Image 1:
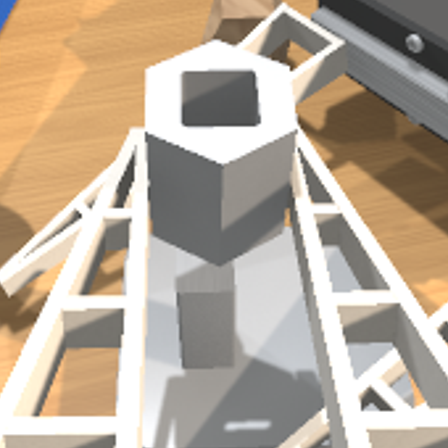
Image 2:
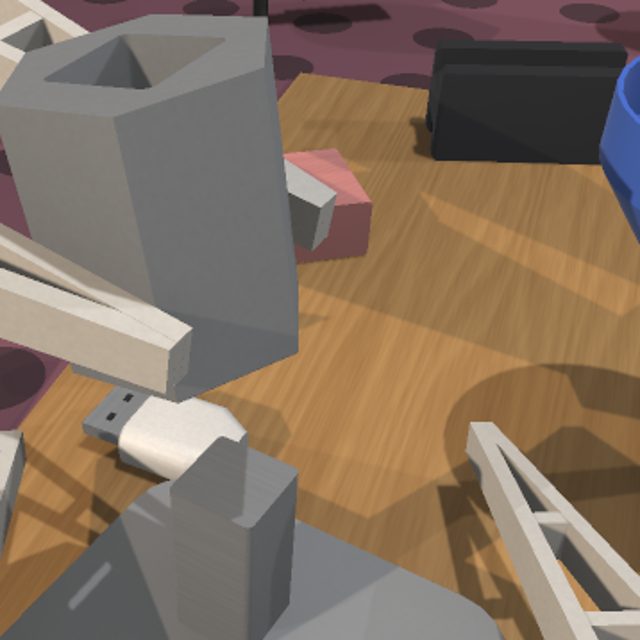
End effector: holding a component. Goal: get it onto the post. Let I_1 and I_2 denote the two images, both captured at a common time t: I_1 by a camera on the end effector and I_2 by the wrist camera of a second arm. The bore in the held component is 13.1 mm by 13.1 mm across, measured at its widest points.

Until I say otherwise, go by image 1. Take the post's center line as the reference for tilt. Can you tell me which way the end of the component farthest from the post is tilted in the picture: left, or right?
Right

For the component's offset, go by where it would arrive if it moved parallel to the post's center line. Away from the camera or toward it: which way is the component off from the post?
toward

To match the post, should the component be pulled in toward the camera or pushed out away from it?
Pushed out

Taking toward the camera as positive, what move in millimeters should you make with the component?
-4 mm

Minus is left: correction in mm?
-3 mm

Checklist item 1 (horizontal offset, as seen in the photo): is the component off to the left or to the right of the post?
Right

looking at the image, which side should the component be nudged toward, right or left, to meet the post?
left

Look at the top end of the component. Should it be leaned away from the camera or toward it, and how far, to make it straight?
Away from the camera, 9 degrees

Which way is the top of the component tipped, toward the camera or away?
toward
